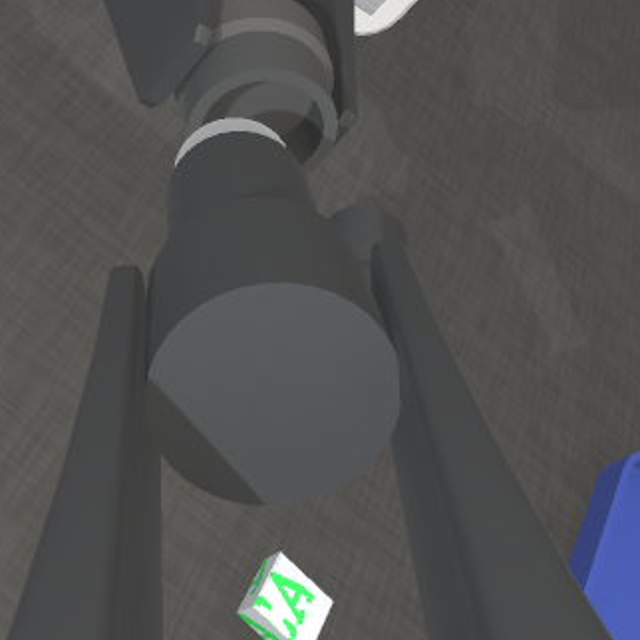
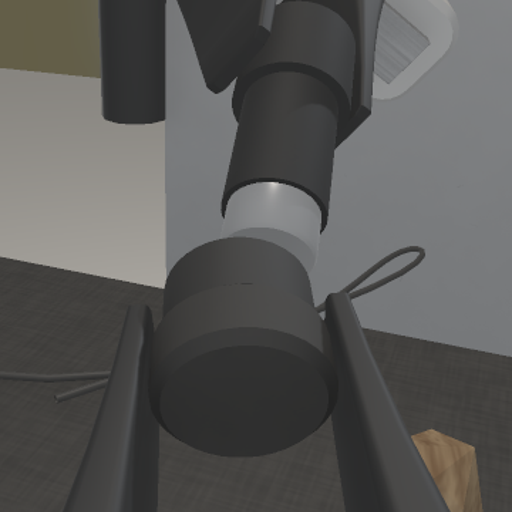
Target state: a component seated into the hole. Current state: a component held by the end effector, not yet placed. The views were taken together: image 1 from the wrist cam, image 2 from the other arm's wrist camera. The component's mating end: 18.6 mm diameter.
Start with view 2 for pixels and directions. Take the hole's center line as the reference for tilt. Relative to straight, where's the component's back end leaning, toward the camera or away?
It's leaning toward the camera.
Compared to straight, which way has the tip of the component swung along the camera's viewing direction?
Away from the camera
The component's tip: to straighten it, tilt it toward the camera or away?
Toward, by 13.5°.
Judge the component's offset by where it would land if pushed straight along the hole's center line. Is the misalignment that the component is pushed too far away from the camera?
Yes
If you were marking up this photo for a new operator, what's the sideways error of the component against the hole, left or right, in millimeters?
Right, 5.9 mm
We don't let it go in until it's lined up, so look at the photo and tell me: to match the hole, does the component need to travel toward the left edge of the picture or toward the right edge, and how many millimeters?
Toward the left edge, 5.9 mm
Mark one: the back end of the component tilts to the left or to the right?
right
